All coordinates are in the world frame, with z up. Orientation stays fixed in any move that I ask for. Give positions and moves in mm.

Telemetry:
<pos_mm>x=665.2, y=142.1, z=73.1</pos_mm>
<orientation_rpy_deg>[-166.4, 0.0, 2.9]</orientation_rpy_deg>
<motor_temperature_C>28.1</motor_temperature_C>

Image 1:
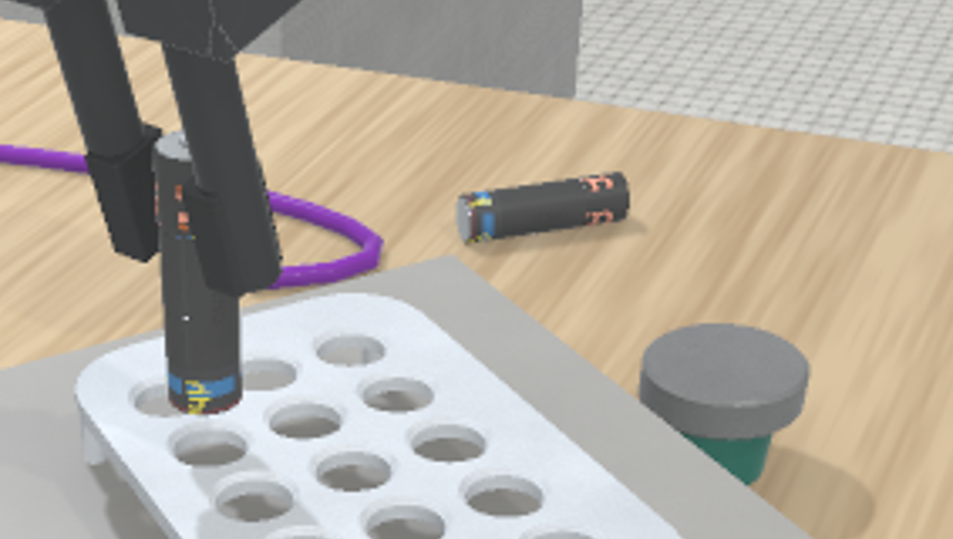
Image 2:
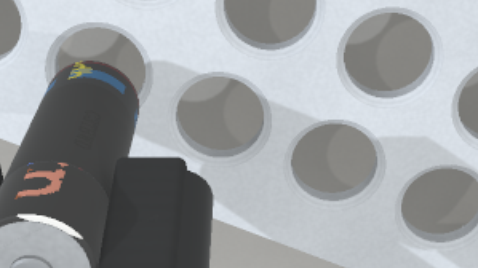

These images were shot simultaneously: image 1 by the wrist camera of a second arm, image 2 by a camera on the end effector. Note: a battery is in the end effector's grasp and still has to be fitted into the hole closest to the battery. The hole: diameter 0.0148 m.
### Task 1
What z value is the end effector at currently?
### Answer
73.1
